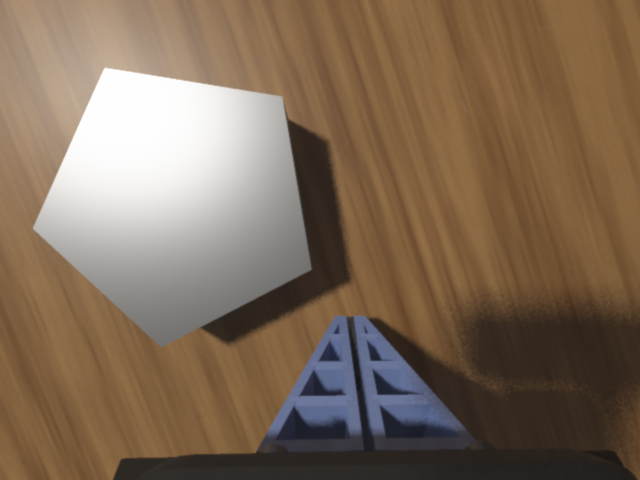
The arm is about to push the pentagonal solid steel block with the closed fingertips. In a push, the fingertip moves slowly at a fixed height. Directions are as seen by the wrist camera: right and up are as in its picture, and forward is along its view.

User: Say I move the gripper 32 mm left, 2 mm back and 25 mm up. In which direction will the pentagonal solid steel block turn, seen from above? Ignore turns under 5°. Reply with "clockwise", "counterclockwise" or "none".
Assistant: none

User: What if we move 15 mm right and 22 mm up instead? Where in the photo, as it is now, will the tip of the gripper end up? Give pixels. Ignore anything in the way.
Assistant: [401, 249]
